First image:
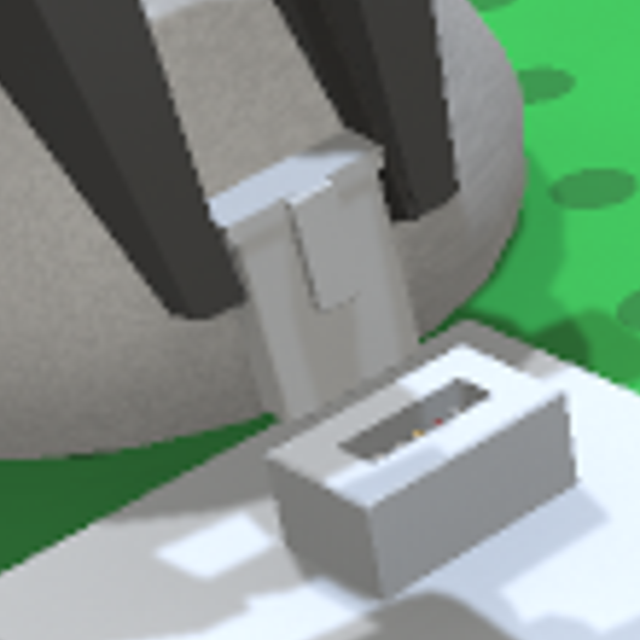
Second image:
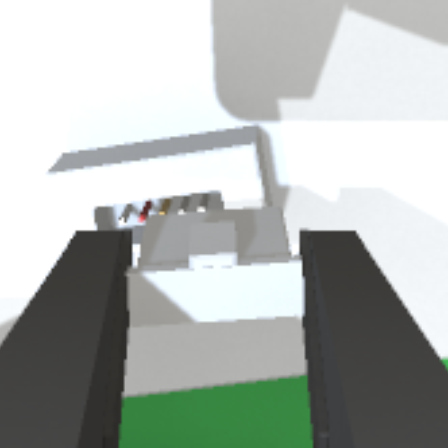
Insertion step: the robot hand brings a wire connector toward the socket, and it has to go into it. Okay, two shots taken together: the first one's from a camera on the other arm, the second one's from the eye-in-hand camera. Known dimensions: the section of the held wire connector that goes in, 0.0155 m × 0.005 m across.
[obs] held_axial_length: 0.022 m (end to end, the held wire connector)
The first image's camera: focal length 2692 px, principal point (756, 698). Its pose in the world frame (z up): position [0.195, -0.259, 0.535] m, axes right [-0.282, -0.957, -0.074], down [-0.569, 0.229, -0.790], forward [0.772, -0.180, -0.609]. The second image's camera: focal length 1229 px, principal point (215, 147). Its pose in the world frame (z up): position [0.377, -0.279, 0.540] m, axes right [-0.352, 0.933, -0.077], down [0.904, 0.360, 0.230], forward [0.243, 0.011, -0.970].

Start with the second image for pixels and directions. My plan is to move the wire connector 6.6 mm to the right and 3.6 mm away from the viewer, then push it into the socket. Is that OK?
Not yet. That move goes the wrong way. Tilt the wire connector's rear end 4° to the left and 2° away from the viewer, pivoting on its leading end. Turn it 5° anticlockwise, as seen from its rear end. Move the wire connector 6.6 mm to the left and 3.6 mm away from the viewer. Then guide it straight in.
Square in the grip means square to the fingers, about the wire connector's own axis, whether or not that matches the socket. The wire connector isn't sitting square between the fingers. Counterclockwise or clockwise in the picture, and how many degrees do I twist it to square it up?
Clockwise, 4°
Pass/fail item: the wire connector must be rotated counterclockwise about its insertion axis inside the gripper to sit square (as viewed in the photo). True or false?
False
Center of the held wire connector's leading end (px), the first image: (343, 379)
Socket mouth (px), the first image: (416, 420)
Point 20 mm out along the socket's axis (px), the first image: (383, 237)
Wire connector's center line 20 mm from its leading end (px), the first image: (292, 195)
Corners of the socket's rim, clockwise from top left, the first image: (335, 446), (458, 377), (495, 394), (371, 465)
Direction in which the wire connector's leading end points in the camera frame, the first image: [0.13, 0.75, 0.65]
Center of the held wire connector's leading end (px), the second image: (215, 230)
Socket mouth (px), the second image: (160, 219)
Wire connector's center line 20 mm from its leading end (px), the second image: (215, 288)
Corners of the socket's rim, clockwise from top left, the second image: (91, 207), (221, 189), (228, 232), (100, 249)
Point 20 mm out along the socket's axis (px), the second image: (137, 274)
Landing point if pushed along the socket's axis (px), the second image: (221, 210)
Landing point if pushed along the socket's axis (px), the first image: (357, 454)
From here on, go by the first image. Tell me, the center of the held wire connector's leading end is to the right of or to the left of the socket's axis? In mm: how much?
Left, 6.1 mm
